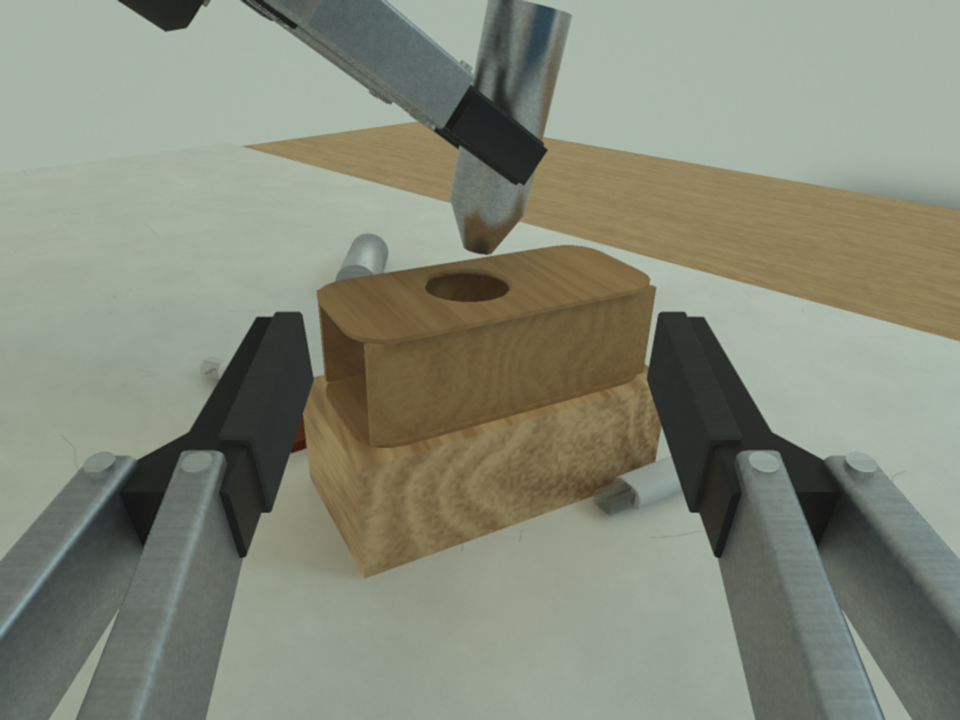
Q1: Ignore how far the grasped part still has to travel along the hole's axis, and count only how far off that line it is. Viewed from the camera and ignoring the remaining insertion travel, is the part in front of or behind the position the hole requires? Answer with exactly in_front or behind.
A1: behind
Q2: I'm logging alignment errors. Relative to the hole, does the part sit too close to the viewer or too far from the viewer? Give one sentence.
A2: It sits too far from the viewer.
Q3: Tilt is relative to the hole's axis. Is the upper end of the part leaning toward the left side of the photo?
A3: No
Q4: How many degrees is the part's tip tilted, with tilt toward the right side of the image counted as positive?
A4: -11°
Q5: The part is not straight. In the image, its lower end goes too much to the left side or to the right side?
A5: left
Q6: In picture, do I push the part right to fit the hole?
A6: No
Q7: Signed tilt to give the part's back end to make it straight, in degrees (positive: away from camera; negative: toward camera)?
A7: -4°
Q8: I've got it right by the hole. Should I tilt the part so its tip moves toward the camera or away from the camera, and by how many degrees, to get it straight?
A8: Tip away from the camera, 4°
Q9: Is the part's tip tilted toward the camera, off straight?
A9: Yes.
